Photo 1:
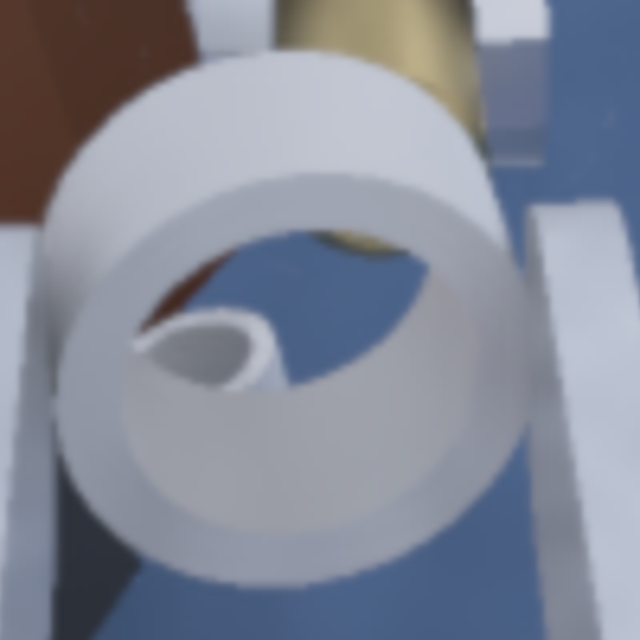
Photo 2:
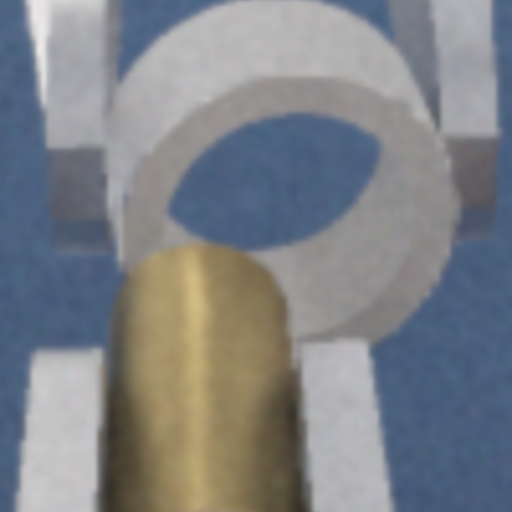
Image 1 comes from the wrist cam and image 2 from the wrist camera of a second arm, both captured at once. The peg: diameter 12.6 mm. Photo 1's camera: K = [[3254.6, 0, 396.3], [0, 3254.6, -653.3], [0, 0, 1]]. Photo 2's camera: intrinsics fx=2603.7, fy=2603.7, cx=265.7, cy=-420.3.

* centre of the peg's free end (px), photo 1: x=384, y=187
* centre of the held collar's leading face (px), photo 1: x=269, y=248
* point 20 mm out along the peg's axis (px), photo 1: x=402, y=406
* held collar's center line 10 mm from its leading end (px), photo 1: x=294, y=359
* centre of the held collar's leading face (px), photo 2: x=290, y=227
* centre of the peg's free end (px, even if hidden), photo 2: x=199, y=304
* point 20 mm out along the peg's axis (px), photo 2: x=196, y=159
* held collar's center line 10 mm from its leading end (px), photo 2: x=268, y=158
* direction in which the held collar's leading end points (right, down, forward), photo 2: [0.16, 0.30, -0.94]
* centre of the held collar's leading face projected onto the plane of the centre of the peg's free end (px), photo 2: x=294, y=285
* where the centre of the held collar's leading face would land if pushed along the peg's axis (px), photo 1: x=267, y=171
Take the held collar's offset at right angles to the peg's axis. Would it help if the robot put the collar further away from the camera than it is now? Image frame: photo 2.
Yes
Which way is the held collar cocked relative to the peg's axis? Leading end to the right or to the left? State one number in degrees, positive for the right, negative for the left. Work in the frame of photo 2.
+7.0
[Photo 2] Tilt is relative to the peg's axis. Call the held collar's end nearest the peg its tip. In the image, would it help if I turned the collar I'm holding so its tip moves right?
No
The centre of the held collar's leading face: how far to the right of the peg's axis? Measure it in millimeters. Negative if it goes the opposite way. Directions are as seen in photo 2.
+6.8
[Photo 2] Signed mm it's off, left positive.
-6.8 mm
